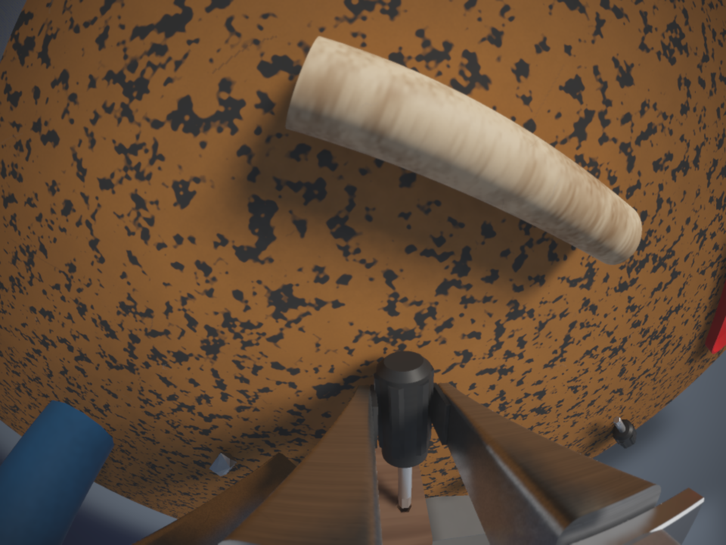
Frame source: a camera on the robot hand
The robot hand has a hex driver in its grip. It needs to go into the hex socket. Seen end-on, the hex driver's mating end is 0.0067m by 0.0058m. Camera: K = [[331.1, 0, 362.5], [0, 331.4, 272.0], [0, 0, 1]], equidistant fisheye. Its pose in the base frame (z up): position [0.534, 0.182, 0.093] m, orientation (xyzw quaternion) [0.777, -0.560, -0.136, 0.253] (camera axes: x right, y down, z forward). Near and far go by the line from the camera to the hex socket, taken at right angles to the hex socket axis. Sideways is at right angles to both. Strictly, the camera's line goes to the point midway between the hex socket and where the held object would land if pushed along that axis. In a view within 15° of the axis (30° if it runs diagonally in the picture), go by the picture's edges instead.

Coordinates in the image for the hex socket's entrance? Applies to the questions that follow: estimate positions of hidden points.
(403, 506)
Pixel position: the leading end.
(404, 504)
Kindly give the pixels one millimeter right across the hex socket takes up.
1.8
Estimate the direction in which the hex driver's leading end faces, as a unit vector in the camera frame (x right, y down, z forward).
[0.08, 0.96, 0.28]
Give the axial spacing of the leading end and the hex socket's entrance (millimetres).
3.7 mm
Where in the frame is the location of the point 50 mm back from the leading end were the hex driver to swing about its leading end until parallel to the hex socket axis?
(423, 469)
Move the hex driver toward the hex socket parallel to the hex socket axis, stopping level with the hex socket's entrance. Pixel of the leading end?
(403, 506)
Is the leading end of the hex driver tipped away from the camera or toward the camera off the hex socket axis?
toward
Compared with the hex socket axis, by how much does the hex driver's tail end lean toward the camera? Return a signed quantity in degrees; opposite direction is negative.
-11
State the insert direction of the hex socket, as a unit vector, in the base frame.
[-0.96, -0.28, 0.00]
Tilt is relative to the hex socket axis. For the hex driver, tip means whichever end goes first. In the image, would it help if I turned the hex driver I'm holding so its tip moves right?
No
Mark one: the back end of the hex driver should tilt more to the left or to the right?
right
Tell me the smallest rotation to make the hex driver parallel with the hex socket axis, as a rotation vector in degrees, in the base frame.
[5, -16, -6]
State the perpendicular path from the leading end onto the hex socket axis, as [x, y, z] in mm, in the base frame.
[0.0, 0.0, 0.2]
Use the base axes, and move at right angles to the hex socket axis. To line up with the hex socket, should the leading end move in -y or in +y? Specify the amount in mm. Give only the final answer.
0.0 mm
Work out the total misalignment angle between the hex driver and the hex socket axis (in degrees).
18°
